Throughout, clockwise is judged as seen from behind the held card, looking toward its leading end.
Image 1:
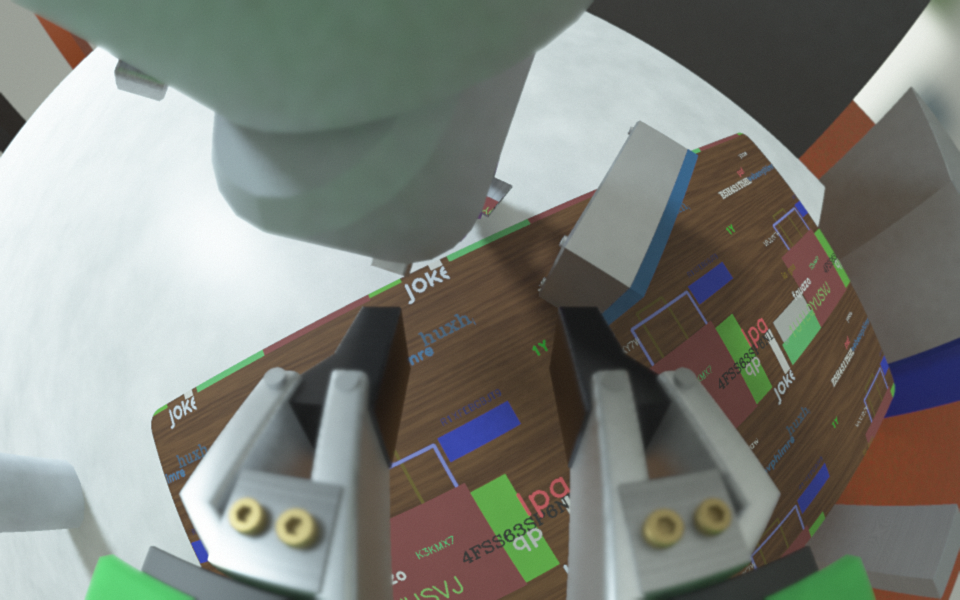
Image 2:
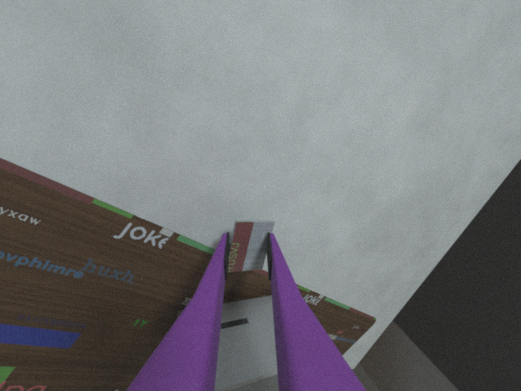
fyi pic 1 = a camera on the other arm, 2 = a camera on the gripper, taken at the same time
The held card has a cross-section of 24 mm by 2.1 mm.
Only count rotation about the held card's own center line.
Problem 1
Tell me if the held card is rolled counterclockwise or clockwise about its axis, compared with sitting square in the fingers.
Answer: counterclockwise
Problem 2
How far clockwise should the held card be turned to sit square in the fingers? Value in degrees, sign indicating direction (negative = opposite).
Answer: 24
